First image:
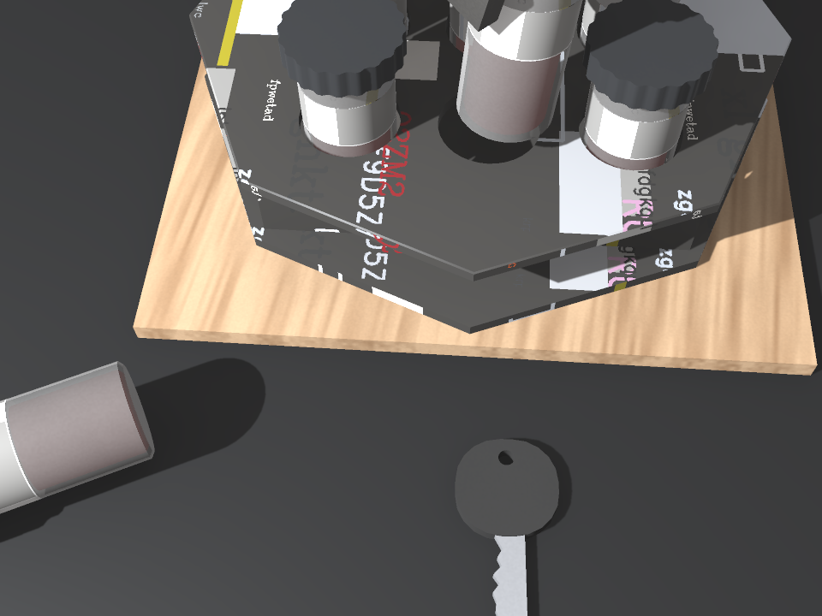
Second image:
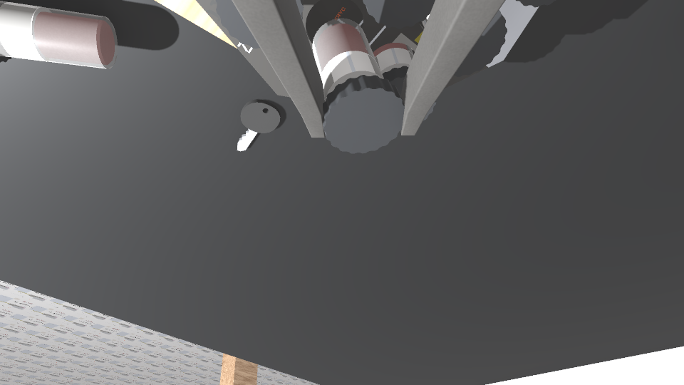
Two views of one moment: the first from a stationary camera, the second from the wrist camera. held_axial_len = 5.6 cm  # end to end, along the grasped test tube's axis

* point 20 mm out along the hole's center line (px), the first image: [493, 68]
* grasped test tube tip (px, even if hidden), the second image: [338, 44]

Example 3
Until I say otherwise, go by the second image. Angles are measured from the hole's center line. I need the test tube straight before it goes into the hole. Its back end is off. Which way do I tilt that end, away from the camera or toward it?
Toward the camera.

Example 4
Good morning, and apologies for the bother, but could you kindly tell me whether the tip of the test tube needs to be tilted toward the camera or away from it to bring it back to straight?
Away
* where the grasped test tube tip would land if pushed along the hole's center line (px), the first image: [502, 132]

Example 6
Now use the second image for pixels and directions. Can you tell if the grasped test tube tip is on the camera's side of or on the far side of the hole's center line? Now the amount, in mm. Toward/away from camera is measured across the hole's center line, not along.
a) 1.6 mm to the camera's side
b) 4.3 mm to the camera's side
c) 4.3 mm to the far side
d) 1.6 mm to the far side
c

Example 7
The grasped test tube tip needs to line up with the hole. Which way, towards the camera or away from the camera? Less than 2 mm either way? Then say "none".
towards
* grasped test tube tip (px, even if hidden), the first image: [504, 109]

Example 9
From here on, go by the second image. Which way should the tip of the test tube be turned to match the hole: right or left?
Right
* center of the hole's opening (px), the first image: [489, 124]
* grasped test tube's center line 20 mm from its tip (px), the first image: [516, 49]
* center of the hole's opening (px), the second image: [335, 26]
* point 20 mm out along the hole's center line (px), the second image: [338, 48]

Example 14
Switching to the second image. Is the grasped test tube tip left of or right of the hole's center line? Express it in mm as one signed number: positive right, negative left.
0.5
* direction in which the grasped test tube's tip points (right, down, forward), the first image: [-0.07, 0.57, 0.82]
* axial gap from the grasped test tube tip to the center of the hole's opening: 8.3 mm
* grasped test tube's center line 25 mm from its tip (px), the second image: [349, 75]
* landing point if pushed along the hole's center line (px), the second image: [337, 34]
